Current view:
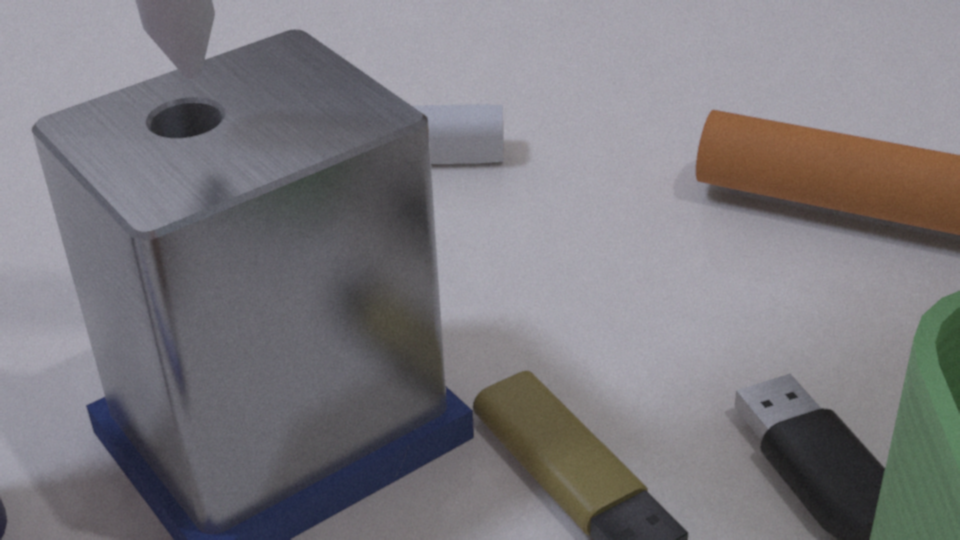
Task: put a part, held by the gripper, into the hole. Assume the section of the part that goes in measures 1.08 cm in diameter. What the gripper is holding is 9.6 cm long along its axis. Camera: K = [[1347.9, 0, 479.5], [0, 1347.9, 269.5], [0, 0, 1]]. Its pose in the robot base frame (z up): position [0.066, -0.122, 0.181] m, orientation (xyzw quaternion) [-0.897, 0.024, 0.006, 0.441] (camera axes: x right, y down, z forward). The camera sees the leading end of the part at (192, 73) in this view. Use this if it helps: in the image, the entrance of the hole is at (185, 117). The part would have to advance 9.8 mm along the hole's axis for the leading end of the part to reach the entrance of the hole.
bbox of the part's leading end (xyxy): [184, 69, 201, 78]
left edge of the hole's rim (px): (149, 123)
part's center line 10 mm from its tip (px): (178, 17)
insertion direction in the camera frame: [0.03, 0.79, 0.61]
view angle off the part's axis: 59°
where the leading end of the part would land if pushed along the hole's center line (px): (203, 129)

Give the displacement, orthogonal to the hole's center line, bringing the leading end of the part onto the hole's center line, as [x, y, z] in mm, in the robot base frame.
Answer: [-3.2, 3.8, 0.0]

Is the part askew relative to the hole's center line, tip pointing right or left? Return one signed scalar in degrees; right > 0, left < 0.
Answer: 3

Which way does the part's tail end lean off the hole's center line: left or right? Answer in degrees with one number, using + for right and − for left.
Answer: -3

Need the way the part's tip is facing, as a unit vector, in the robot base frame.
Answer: [0.04, 0.07, -1.00]

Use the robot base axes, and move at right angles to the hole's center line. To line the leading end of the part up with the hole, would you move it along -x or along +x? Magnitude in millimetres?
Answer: 3.2 mm -x

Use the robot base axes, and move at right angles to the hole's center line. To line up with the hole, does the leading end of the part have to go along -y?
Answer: no

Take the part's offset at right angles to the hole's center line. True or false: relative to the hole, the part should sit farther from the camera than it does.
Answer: True

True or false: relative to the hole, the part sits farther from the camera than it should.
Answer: False

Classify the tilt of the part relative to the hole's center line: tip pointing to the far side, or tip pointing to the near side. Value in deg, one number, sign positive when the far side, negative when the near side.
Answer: 3

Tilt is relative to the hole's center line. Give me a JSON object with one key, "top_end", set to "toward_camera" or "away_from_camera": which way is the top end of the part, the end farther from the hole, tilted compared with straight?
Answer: {"top_end": "toward_camera"}
